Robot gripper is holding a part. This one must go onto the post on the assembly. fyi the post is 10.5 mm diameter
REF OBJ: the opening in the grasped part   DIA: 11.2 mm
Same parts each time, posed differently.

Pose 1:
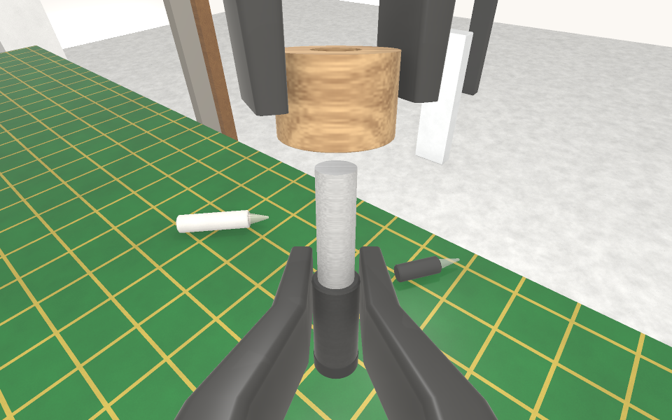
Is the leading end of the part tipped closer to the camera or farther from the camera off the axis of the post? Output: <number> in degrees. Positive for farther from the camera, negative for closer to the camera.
0.0
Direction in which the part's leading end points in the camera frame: [0.00, 0.89, 0.45]
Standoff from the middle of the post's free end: 8.0 mm

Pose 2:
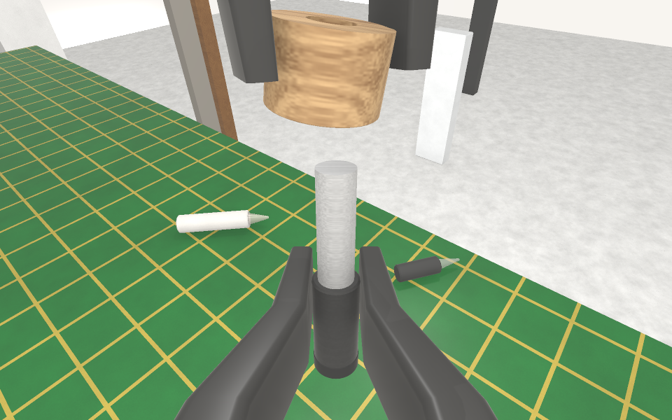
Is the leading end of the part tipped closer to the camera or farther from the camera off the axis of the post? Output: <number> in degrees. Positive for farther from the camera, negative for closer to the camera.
5.5
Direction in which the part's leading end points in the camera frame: [-0.14, 0.84, 0.53]
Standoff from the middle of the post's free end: 13.7 mm

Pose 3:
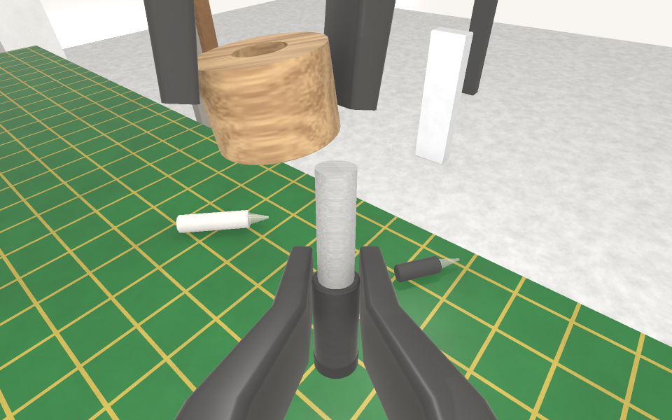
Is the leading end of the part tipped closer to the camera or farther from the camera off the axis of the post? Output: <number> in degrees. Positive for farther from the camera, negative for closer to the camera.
8.3
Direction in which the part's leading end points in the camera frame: [0.14, 0.80, 0.58]
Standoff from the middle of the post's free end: 8.9 mm

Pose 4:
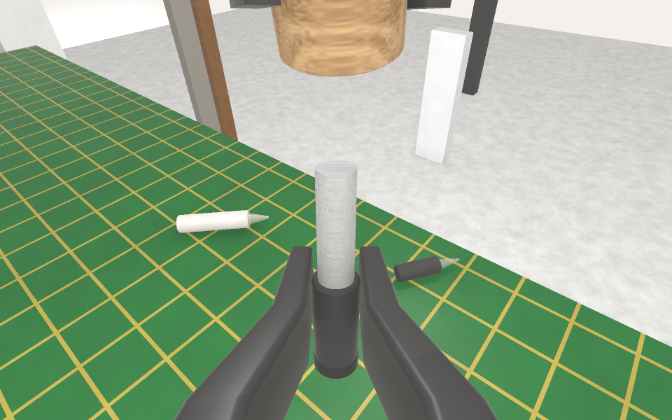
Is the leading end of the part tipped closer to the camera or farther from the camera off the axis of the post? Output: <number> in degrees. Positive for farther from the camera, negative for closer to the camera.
19.9
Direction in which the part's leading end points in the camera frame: [0.07, 0.68, 0.73]
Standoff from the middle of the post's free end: 26.8 mm

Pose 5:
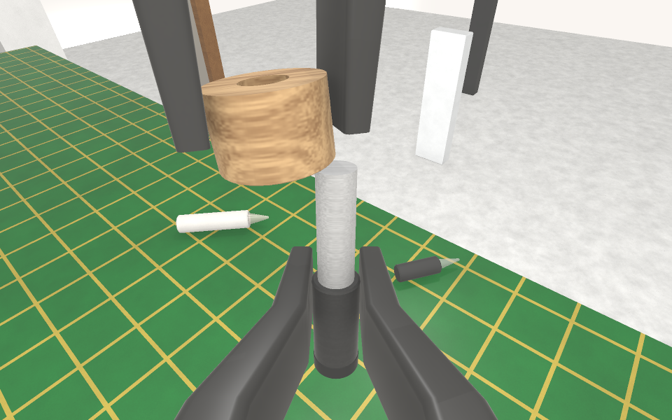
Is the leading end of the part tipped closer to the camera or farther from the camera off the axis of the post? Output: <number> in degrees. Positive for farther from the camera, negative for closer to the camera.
2.1
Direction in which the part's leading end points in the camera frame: [0.10, 0.87, 0.49]
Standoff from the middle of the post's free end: 2.3 mm

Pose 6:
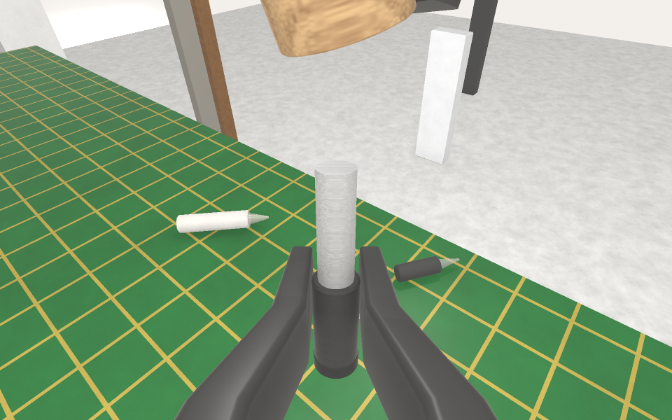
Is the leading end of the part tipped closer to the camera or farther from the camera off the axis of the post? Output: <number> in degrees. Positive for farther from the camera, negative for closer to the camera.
10.0
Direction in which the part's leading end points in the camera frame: [0.30, 0.77, 0.57]
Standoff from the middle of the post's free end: 30.5 mm

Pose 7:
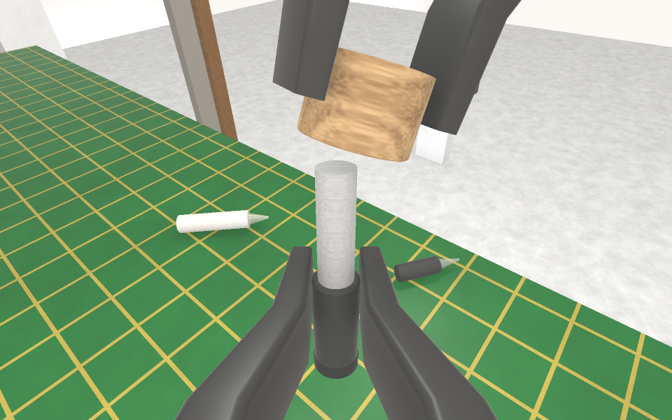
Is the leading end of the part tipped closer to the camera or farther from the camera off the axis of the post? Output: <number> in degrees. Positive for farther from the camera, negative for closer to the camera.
-8.0
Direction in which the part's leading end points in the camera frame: [-0.26, 0.91, 0.32]
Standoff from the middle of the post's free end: 6.0 mm

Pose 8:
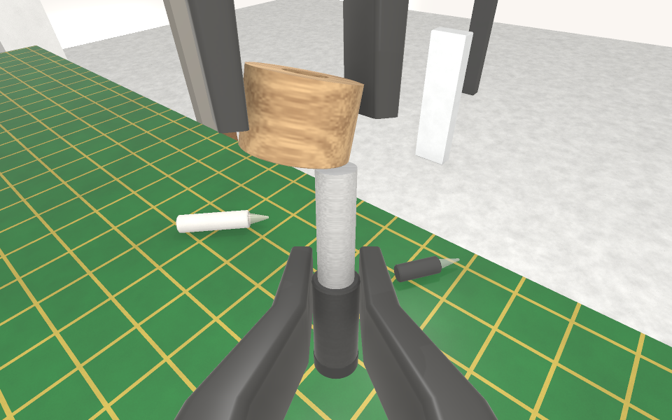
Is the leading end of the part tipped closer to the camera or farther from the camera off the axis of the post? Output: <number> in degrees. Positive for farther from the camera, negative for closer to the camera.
-3.3
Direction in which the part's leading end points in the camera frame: [-0.18, 0.91, 0.38]
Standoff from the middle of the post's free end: 3.0 mm
